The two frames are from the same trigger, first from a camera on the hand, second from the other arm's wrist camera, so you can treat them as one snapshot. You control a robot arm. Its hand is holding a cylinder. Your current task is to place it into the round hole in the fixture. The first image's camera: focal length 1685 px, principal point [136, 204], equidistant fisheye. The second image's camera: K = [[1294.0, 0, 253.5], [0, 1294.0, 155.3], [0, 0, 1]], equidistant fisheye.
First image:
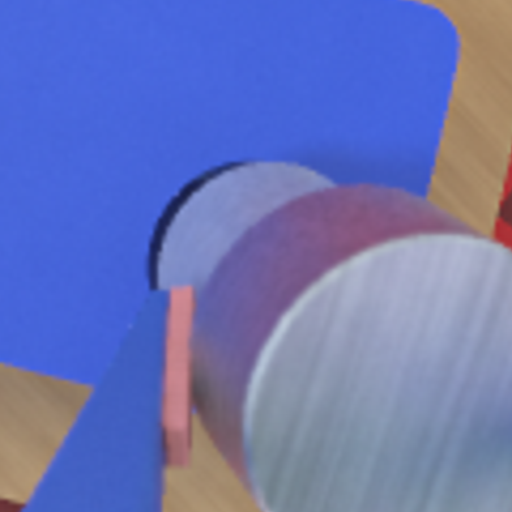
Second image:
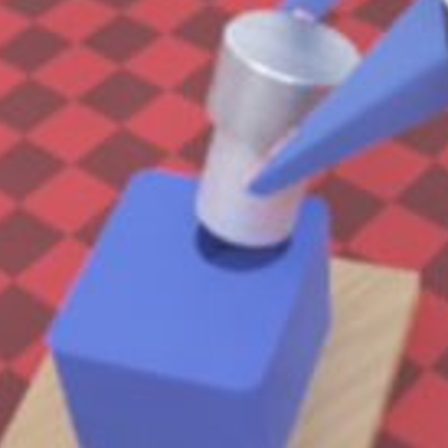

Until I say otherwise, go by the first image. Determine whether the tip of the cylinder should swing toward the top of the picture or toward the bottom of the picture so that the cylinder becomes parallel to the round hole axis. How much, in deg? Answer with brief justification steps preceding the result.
Tip at [260, 265]
50 mm back along its center line: [416, 409]
If it were straight, that would be at [332, 243]
The difference has a component of 167.4 px toward the bottom of the picture
At about 11.37 px/mm, that's 167.4 / 11.37 = 14.7 mm
Its tail end leans asin(14.7 / 50) = 17° that way, so its tip points toward the top of the picture
=> 17° down
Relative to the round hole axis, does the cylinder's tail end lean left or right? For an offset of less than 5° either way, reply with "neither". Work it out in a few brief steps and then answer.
Tip at [260, 265]
50 mm back along its center line: [416, 409]
If it were straight, that would be at [332, 243]
The difference has a component of 90.2 px right
At about 11.13 px/mm, that's 90.2 / 11.13 = 8.1 mm
Its tail end leans asin(8.1 / 50) = 9° that way, so its tip points left
=> right
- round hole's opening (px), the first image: [254, 266]
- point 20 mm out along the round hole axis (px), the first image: [276, 259]
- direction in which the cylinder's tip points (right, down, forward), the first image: [-0.21, -0.23, 0.95]
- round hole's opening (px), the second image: [243, 236]
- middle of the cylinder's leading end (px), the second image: [242, 219]
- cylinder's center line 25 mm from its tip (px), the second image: [266, 139]
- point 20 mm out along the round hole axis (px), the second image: [238, 179]
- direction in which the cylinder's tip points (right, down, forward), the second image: [-0.24, 0.81, 0.53]
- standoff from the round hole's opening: 5.9 mm
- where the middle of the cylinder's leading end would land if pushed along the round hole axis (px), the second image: [244, 236]
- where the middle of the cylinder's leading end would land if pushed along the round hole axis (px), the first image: [254, 266]
